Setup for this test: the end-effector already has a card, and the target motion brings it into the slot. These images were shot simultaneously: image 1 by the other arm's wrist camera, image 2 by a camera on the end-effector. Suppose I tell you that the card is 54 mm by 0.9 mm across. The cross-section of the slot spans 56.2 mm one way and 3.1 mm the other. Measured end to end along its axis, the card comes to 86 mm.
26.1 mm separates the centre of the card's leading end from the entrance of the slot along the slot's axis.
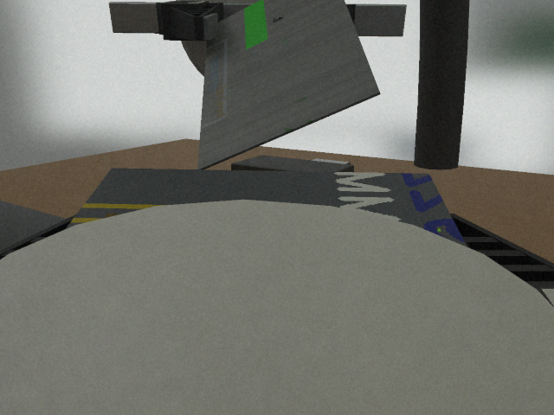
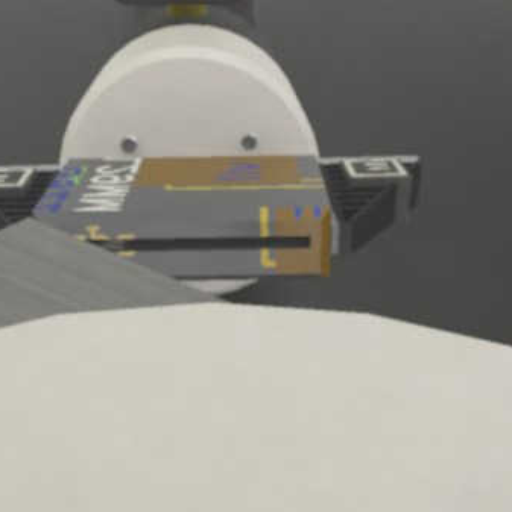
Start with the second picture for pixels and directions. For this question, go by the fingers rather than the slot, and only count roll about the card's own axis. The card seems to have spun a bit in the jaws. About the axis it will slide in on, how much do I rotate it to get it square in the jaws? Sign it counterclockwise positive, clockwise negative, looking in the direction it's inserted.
24.8°
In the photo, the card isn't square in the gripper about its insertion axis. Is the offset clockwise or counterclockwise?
Clockwise
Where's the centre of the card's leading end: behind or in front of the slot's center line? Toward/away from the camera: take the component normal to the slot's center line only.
in front
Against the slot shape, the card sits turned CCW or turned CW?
CW
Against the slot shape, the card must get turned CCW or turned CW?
CCW
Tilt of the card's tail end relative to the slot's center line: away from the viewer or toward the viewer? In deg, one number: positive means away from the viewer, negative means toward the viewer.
-16.6
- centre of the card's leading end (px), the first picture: [283, 134]
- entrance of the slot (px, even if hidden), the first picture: [266, 196]
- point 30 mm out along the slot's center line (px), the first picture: [272, 141]
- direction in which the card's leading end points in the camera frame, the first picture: [0.07, 0.73, -0.68]
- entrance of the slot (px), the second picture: [186, 244]
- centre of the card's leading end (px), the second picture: [160, 275]
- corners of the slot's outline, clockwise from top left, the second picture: [61, 240], [310, 235], [310, 248], [62, 252]
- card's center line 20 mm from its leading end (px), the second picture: [161, 291]
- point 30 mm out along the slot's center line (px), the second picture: [177, 301]
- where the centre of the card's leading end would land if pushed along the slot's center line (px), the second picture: [171, 228]
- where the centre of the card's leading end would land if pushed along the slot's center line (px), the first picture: [280, 181]
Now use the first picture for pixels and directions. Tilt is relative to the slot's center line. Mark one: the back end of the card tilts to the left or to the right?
left
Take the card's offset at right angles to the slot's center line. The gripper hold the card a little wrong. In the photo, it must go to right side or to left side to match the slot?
Left side
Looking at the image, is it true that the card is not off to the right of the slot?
No
